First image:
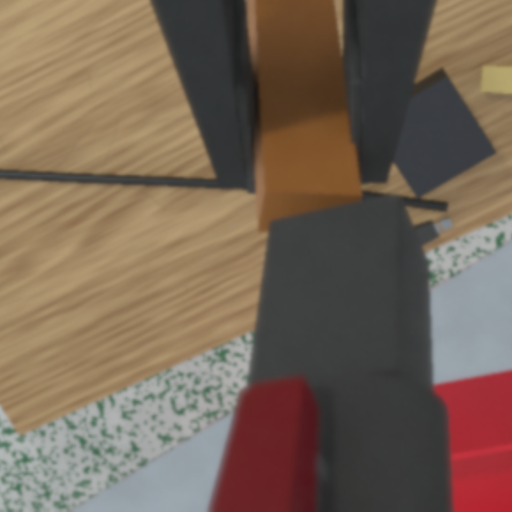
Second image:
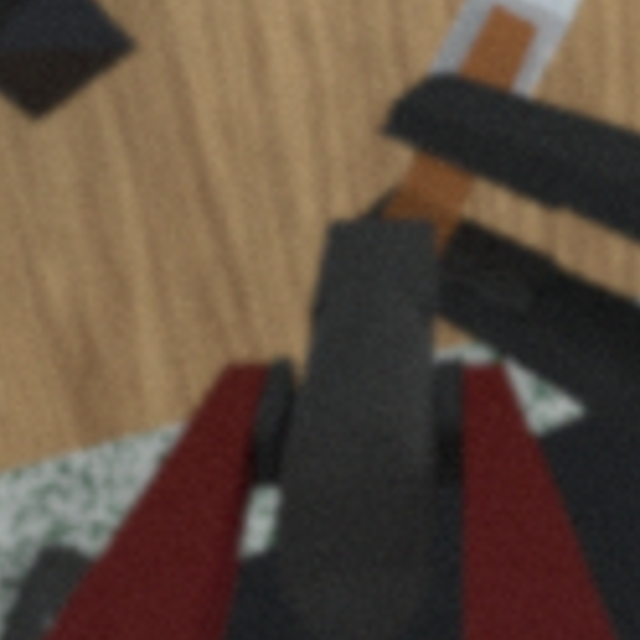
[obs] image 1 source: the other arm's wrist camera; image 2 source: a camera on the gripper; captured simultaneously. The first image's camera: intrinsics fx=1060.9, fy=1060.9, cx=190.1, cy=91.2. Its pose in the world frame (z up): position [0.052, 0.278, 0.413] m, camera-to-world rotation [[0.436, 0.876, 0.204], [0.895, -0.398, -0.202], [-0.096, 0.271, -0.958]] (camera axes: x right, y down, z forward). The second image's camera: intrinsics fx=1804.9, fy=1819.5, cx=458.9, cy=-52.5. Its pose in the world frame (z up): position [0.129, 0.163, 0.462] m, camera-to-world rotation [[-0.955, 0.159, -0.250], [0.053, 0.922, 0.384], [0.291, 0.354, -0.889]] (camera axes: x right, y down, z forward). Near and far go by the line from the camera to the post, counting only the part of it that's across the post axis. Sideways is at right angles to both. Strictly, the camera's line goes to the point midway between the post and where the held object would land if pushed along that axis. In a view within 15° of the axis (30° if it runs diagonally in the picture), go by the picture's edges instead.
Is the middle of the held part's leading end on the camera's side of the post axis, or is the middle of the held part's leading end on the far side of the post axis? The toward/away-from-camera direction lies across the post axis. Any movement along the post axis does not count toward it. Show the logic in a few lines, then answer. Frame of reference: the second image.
The second image: leading end at (381, 286), post at (407, 241)
The first image: leading end at (349, 242), post at (308, 214)
Let g be the gap along the axis, d the offset away from the second image's camera, and s the offset to the right in the second image
s ≈ -0.4 mm
In the second image it looks 5.2 mm out along the axis: 0.45 g + 0.89 d = 5.2
In the first image it looks 3.3 mm out along the axis: 0.76 g + 0.09 d - 0.64 s = 3.3
Solving: g = 3.5 mm, d = 4.1 mm
Answer: Far side
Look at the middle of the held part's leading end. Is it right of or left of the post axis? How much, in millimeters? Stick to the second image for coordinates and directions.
0.4 mm left
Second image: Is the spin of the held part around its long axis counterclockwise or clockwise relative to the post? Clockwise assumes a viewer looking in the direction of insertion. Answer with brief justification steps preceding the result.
Across its leading end, its midline runs from (328, 286) to (435, 286)
Matched to the post, that would run from (333, 262) to (429, 310)
So it's rolled about 28° counterclockwise
Answer: Counterclockwise
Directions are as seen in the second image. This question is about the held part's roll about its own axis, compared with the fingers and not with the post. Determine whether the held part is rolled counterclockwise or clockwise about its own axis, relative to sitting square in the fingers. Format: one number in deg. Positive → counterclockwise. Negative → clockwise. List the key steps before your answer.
Across its leading end, its midline runs from (328, 286) to (435, 286)
Square in the fingers, that would run from (328, 286) to (435, 286)
So it's rolled about 0°
Answer: 0
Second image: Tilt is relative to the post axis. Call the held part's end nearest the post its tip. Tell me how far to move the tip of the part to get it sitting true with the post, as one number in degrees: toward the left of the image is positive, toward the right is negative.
-7°
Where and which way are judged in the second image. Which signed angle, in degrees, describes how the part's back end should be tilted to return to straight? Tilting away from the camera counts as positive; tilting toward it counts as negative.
+8°
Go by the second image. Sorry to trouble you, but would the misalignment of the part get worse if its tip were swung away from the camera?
Yes
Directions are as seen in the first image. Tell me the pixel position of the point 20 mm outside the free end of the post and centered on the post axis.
(323, 377)
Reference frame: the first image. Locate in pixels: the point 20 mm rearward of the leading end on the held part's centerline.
(341, 395)
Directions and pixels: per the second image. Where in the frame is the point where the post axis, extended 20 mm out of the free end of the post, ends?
(365, 331)
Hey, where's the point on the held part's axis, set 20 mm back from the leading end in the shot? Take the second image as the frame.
(372, 368)
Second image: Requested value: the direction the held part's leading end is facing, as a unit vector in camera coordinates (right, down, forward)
[0.00, -0.19, 0.98]
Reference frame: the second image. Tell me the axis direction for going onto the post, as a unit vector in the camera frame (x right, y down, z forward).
[0.17, -0.26, 0.95]
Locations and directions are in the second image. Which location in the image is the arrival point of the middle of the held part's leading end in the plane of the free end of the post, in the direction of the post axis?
(388, 271)
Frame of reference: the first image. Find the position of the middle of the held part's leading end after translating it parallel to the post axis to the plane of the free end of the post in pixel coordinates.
(346, 217)
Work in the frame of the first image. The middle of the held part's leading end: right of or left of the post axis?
Right
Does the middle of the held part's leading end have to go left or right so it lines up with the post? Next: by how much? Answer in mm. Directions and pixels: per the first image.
3.9 mm left
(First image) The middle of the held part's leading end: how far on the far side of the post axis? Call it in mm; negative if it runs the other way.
1.0
